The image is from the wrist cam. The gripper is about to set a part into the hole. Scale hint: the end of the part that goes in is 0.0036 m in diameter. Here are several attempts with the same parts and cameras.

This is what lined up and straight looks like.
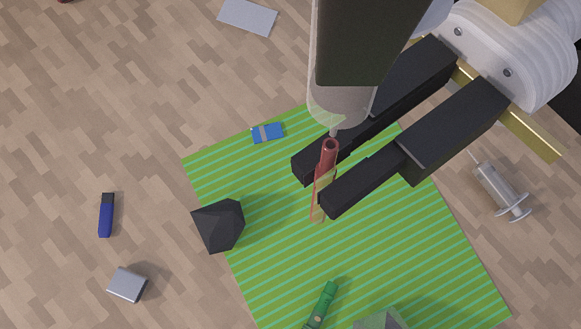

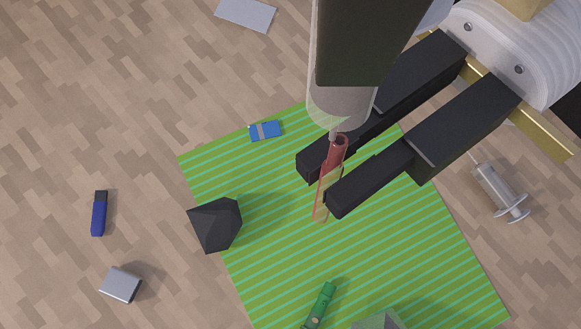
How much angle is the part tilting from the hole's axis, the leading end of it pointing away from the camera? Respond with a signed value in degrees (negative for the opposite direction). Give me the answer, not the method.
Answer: -1

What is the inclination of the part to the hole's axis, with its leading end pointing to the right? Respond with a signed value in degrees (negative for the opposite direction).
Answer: 1

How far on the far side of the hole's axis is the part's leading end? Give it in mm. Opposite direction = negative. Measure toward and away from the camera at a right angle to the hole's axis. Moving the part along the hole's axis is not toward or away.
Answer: -1

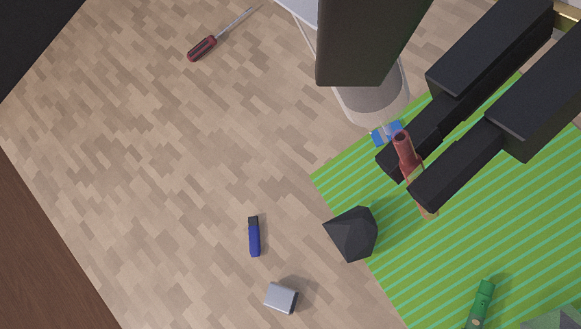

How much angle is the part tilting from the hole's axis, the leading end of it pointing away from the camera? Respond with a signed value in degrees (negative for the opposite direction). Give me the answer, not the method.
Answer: 0

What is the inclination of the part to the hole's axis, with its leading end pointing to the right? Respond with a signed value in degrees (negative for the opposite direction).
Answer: -1

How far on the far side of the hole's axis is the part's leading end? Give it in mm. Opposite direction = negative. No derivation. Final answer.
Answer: -1

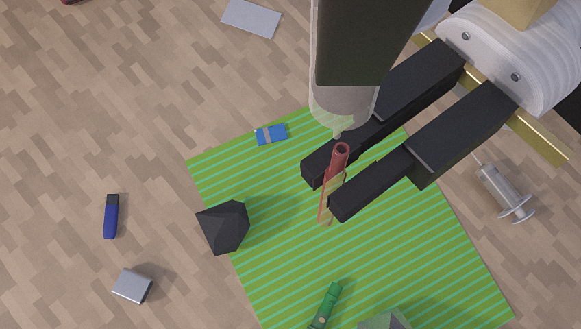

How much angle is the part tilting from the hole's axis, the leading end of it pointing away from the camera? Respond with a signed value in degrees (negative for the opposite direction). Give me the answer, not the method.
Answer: 0

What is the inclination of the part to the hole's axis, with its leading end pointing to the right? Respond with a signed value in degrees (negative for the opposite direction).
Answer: 2

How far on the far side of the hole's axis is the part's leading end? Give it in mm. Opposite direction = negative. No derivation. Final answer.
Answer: -1

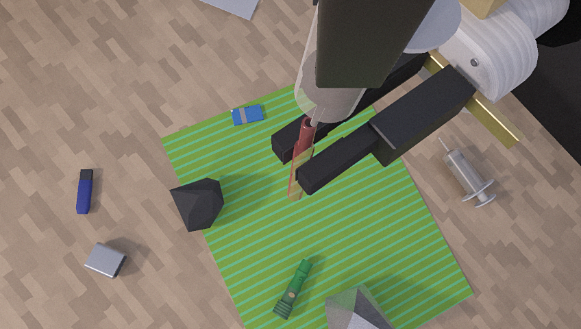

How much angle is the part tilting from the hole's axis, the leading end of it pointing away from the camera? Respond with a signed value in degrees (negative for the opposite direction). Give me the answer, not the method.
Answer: 1

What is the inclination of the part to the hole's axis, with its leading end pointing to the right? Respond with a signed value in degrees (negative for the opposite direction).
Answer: -5

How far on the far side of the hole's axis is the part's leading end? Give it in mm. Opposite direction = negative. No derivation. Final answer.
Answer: -9

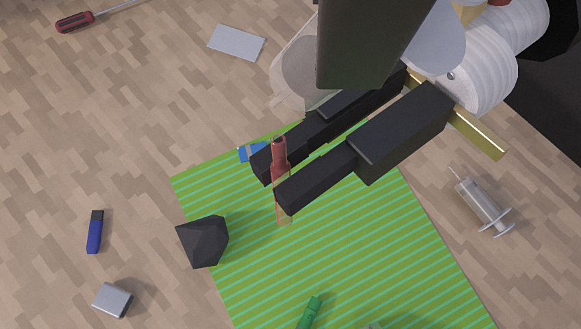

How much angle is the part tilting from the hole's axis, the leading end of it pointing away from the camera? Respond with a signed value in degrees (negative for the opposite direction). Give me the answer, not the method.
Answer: 18

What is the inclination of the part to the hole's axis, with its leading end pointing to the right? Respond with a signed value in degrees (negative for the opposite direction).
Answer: -26

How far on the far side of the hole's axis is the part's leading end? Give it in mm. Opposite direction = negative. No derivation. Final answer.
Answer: 0

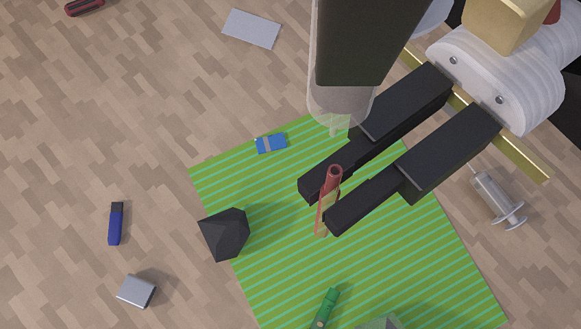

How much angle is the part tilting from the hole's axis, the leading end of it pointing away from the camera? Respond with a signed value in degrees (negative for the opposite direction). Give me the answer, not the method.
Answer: 0

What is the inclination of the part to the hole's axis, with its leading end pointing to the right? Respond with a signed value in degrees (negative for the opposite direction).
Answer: 0

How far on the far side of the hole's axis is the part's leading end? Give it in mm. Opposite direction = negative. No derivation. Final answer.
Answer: 3

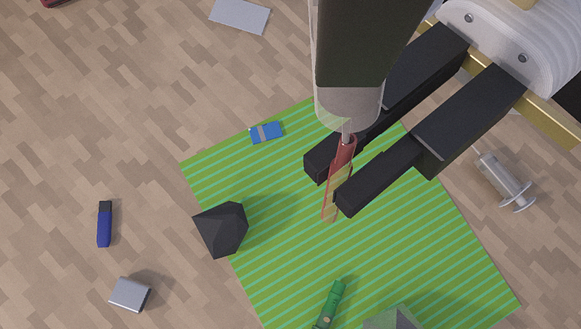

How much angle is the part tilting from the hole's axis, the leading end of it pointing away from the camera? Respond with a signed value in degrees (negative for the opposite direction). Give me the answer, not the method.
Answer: -1

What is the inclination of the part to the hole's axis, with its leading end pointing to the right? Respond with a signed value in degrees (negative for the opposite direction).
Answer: 6

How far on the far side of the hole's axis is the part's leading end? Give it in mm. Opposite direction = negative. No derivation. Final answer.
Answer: -2
